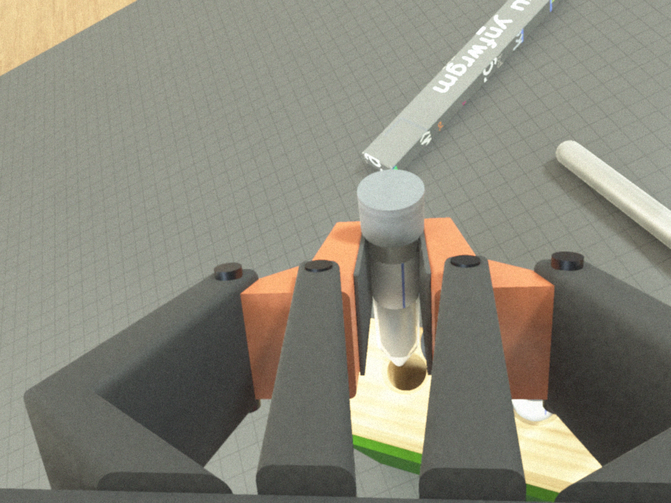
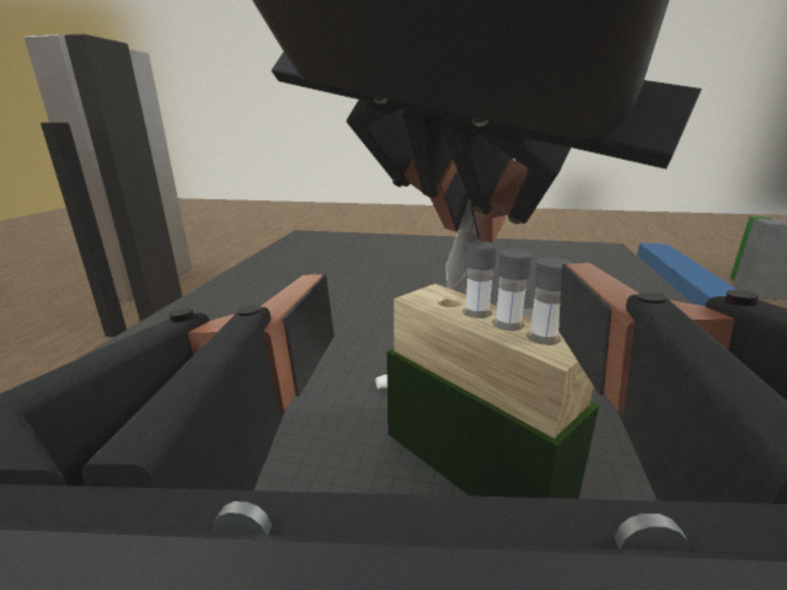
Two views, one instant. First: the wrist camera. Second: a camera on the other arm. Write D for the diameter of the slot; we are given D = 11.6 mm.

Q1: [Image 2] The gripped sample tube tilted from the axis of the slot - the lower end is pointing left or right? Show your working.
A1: Lower end at x=449, y=288
30 mm back along its center line: x=470, y=230
If it were straight, that would be at x=452, y=229
The difference has a component of 17.9 px right
At about 2.11 px/mm, that's 17.9 / 2.11 = 8.5 mm
Its top leans asin(8.5 / 30) = 16° that way, so its lower end points left
Answer: left
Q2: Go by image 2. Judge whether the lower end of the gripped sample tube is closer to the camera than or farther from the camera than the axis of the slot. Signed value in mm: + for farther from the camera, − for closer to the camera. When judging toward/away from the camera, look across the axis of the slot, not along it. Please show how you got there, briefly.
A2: Image 2: lower end at x=449, y=288, slot at x=449, y=301
Image 1: lower end at x=399, y=361, slot at x=405, y=369
Let g be the gap along the axis, d the offset away from image 2's camera, and s the offset to the right in image 2
s ≈ -0.2 mm
In image 2 it looks 6.8 mm out along the axis: 0.92 g + 0.4 d = 6.8
In image 1 it looks 2.7 mm out along the axis: 0.34 g + 0.93 d - 0.15 s = 2.7
Solving: g = 7.3 mm, d = 0.2 mm
Answer: +0.2
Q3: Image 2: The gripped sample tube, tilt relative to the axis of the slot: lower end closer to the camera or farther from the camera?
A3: closer
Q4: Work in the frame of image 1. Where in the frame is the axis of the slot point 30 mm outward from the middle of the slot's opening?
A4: x=380, y=333
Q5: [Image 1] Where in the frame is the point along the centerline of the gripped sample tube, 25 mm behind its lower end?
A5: x=396, y=302
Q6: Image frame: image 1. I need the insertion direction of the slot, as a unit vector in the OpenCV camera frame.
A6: [0.32, 0.48, 0.82]
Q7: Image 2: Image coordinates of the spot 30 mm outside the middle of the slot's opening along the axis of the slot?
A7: x=452, y=244
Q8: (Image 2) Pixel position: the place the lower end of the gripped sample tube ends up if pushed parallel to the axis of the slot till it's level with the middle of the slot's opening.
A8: x=449, y=301
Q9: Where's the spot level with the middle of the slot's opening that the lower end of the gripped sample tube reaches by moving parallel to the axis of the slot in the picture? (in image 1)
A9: x=404, y=369
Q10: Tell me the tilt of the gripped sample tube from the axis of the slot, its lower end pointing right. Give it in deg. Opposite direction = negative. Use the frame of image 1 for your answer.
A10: -11
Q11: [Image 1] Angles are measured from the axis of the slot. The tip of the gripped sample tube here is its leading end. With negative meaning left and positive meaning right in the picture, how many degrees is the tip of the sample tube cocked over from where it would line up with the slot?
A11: -11°
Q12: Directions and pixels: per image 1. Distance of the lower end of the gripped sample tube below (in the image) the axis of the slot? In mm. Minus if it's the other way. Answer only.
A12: 0.0
